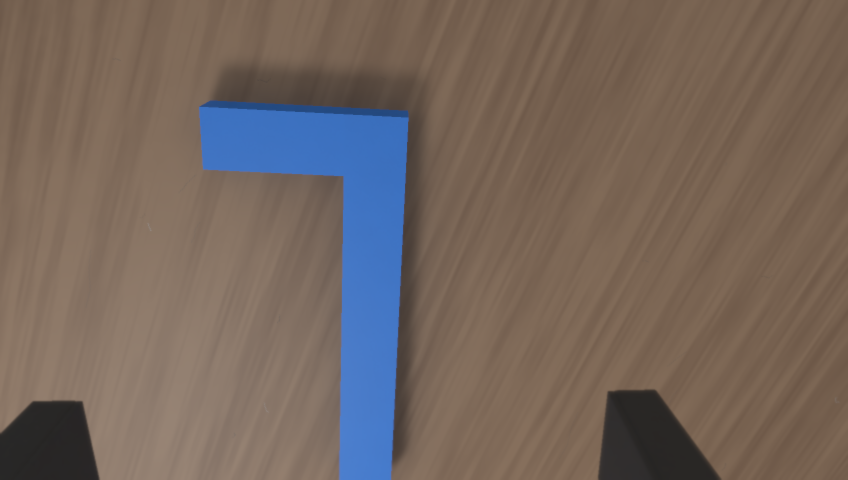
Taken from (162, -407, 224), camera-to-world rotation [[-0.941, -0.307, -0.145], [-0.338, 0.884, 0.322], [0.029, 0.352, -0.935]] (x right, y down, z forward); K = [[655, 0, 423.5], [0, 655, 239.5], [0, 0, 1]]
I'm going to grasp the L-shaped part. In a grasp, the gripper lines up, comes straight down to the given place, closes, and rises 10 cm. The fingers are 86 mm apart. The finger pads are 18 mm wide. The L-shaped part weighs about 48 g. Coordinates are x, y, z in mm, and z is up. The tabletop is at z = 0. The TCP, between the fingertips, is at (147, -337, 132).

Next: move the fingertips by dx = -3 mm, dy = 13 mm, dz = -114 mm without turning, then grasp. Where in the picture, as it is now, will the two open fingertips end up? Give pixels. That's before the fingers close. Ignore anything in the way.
(243, 261) and (497, 257)

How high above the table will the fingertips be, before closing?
19 mm

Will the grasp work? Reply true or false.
false

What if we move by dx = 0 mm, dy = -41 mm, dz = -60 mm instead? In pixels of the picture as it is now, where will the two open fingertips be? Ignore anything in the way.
(237, 141) and (604, 138)

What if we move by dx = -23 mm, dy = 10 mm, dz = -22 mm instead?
(241, 442) and (649, 433)

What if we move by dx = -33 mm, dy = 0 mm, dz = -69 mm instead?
(328, 314) and (639, 309)

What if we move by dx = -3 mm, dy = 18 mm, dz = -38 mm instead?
(165, 405) and (535, 398)

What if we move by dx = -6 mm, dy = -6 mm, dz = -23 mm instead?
(182, 352) and (610, 345)

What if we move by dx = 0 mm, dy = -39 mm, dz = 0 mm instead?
(139, 237) and (712, 230)

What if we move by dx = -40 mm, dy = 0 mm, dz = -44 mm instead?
(343, 371) and (699, 365)
